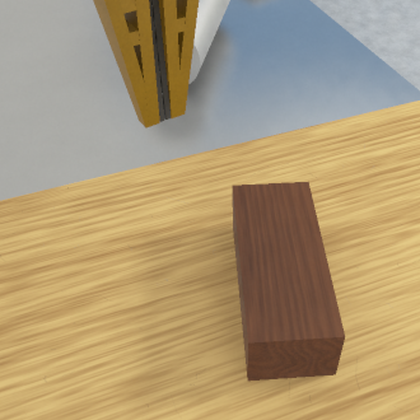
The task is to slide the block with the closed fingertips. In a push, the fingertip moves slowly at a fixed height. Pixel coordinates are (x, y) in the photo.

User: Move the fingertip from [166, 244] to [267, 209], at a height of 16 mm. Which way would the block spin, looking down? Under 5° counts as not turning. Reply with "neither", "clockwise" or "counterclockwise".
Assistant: clockwise
